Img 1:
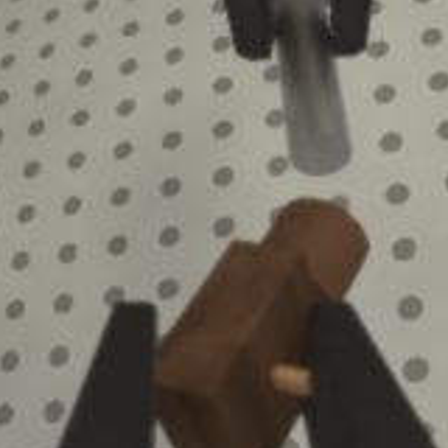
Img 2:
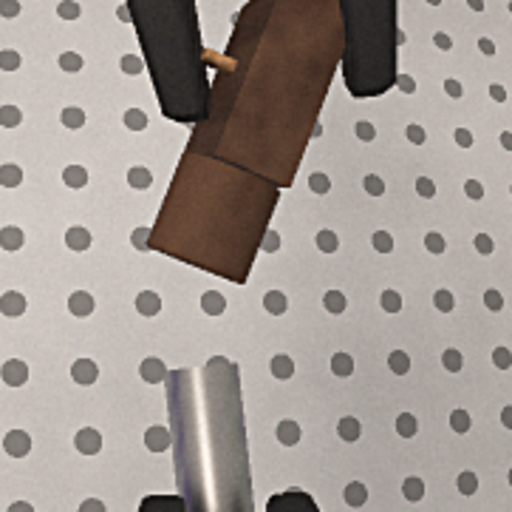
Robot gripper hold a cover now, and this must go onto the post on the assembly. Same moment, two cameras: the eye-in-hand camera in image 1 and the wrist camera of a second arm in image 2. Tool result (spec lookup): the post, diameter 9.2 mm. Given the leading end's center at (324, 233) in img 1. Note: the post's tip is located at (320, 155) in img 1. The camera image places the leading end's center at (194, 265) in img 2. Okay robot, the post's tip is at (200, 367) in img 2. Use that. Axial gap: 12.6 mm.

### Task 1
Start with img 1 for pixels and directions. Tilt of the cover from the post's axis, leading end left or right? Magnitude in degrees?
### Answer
right, 28.1°

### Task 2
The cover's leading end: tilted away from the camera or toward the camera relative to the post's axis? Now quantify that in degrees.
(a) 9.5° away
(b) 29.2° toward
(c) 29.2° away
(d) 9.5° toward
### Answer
a

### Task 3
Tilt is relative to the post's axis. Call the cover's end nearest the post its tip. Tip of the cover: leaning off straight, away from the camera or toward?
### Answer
Away

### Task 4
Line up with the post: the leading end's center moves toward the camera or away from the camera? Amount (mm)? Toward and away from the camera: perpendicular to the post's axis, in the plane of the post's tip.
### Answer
toward, 1.8 mm
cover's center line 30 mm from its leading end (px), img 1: (220, 402)
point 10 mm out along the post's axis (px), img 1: (328, 209)
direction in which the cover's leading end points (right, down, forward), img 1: [0.52, -0.56, 0.65]
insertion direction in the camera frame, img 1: [0.03, -0.69, 0.73]
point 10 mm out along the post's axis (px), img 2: (190, 285)
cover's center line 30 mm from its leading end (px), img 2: (281, 46)
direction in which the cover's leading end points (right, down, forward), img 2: [-0.38, 0.93, 0.01]
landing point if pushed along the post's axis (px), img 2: (206, 366)
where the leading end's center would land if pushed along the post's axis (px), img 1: (315, 164)
